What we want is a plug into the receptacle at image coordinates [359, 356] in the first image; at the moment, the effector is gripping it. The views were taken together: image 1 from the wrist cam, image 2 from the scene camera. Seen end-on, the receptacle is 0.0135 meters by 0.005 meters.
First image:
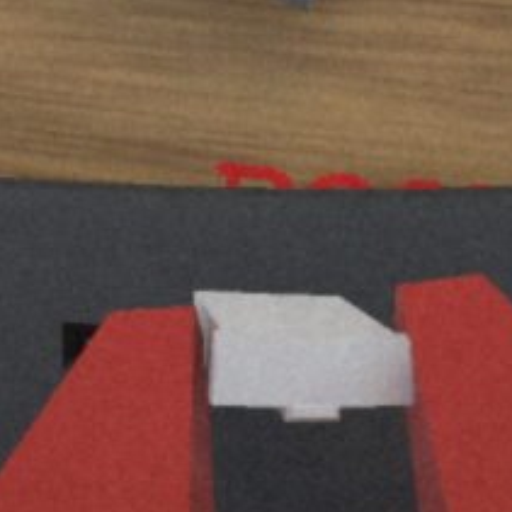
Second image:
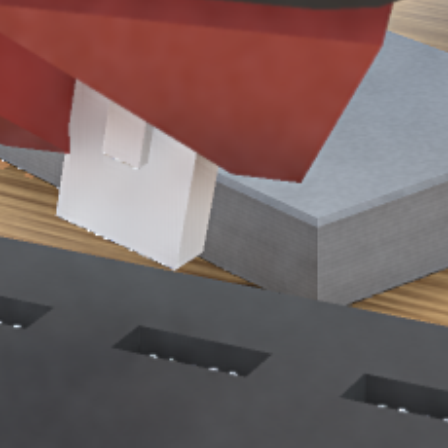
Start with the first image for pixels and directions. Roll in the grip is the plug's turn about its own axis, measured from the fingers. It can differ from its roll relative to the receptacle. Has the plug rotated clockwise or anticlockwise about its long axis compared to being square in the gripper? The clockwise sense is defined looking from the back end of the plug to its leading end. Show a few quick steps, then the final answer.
Across its leading end, its midline runs from (262, 341) to (266, 293)
Square in the fingers, that would run from (267, 341) to (262, 293)
So it's rolled about 10° clockwise
=> clockwise
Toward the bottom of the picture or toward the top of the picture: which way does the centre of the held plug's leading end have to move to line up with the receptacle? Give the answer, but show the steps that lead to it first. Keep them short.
Leading end at (264, 317), receptacle at (359, 356)
Gap along the axis ≈ 7.1 mm
Pushed straight in, it lands at (265, 302)
Its miss has a component of 55.2 px toward the top of the picture
Scale that way ≈ 9.84 px/mm
Offset = 55.2 / 9.84 = 5.6 mm
=> down
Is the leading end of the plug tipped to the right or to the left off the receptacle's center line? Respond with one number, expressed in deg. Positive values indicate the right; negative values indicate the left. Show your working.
Leading end at (264, 317)
10 mm back along its center line: (289, 343)
If it were straight, that would be at (263, 344)
The difference has a component of 26.0 px to the right
At about 12.72 px/mm, that's 26.0 / 12.72 = 2.0 mm
Its back end leans asin(2.0 / 10) = 12° that way, so its leading end points to the left
=> -12
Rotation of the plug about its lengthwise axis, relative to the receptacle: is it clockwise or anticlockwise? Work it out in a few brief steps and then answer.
Across its leading end, its midline runs from (262, 341) to (266, 293)
Matched to the receptacle, that would run from (264, 341) to (265, 293)
So it's rolled about 3° clockwise
=> clockwise
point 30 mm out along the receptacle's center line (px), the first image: (396, 464)
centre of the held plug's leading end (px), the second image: (128, 236)
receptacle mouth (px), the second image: (191, 350)
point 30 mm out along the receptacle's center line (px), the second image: (180, 26)
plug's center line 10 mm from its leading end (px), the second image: (144, 137)
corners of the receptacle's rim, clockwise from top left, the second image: (110, 347), (138, 325), (272, 353), (245, 376)
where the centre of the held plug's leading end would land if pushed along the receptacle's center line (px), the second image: (131, 307)
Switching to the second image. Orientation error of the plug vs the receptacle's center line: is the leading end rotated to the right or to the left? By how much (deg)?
left, 10 degrees
